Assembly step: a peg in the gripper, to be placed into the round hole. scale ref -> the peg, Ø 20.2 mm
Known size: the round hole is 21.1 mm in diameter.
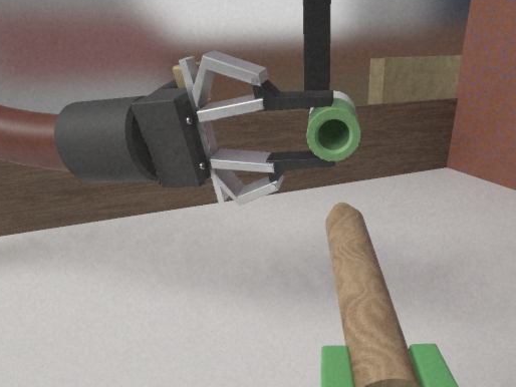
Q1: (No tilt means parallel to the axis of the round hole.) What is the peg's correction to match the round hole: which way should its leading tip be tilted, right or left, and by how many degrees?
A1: Right, 5.5 degrees
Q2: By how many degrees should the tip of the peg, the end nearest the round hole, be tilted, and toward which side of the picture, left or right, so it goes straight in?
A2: 5.5° to the right
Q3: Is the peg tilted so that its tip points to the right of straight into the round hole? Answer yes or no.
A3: no
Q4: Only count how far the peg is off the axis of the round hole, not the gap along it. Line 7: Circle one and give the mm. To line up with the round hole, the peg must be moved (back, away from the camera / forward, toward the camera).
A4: Forward, toward the camera, 22.9 mm
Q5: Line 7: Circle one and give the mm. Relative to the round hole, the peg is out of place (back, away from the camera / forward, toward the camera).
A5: Back, away from the camera, 22.9 mm
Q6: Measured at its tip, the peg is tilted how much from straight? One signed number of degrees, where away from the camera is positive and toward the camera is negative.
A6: -1.6°
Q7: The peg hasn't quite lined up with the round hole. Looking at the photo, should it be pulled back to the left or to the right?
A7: It should be pulled back to the left.
